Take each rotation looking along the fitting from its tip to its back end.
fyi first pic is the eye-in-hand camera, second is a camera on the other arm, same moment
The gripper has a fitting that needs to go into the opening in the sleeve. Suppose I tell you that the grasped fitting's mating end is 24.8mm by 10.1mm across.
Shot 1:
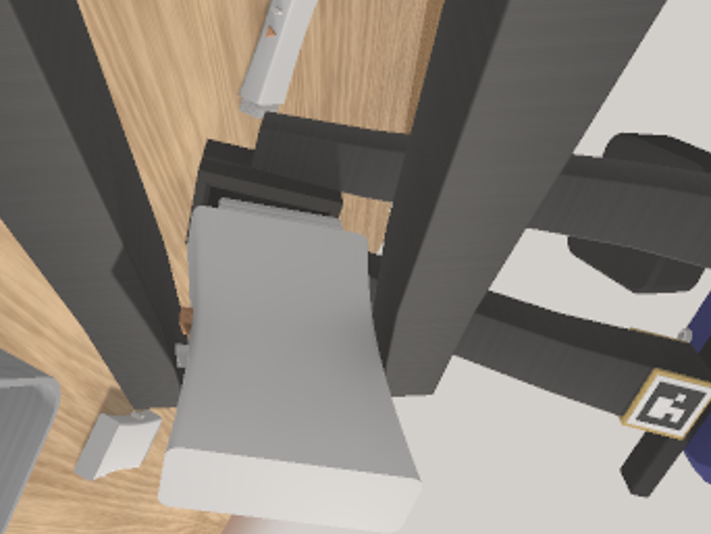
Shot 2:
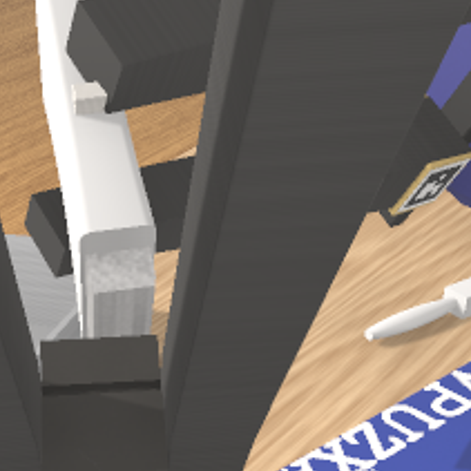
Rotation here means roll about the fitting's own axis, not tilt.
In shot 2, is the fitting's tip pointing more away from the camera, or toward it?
Toward
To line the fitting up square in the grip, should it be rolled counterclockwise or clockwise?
Clockwise
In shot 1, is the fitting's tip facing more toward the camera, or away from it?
Away
